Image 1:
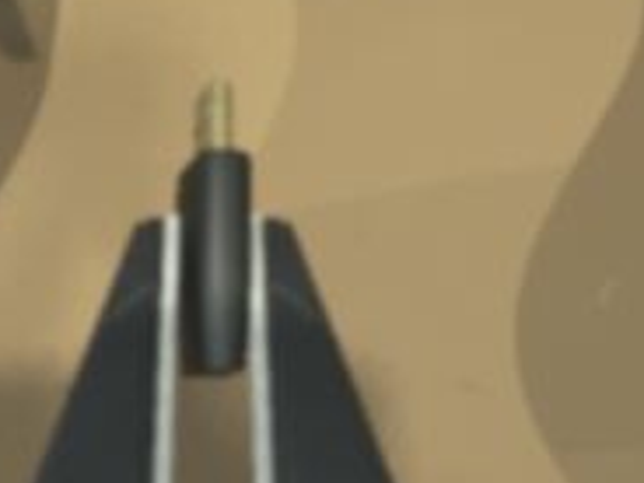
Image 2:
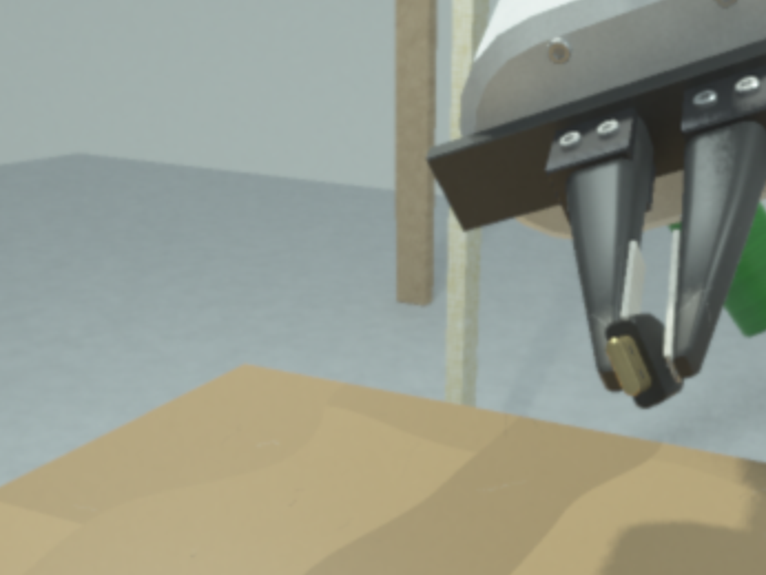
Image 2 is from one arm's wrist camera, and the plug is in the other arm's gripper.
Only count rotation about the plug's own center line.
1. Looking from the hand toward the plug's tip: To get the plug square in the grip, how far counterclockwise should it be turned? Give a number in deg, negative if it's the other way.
12

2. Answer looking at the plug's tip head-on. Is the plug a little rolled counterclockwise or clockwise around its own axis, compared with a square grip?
Counterclockwise
